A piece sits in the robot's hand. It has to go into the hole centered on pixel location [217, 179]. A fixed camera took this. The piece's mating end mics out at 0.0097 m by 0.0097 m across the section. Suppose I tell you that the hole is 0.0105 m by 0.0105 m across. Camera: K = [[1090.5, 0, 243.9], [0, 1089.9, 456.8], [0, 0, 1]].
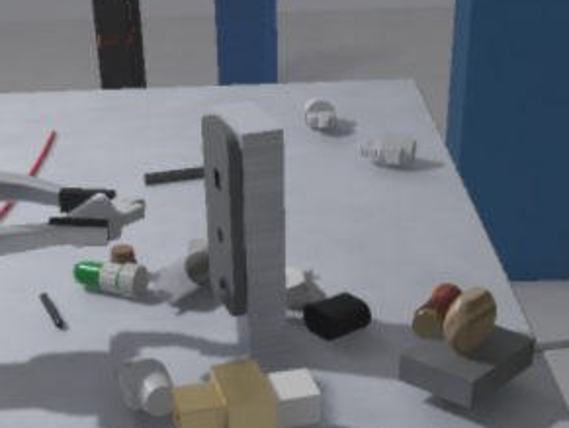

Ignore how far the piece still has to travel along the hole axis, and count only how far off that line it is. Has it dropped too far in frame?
Yes

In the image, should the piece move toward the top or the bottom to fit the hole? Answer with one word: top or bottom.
top

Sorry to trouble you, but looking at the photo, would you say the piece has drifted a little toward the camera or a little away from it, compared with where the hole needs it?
away

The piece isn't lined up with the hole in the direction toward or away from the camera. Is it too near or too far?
Too far

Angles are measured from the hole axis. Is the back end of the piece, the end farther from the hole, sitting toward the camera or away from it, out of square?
Toward the camera

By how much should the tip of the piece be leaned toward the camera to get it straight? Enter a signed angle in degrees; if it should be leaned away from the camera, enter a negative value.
17°

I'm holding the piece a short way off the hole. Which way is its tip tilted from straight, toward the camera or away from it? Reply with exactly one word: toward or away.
away

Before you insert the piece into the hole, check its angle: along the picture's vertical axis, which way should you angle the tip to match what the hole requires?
Down

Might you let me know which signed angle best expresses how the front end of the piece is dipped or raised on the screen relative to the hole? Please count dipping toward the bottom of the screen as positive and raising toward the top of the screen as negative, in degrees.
-12°

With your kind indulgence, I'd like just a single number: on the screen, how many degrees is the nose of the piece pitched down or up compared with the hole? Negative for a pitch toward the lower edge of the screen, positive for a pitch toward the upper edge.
+12°
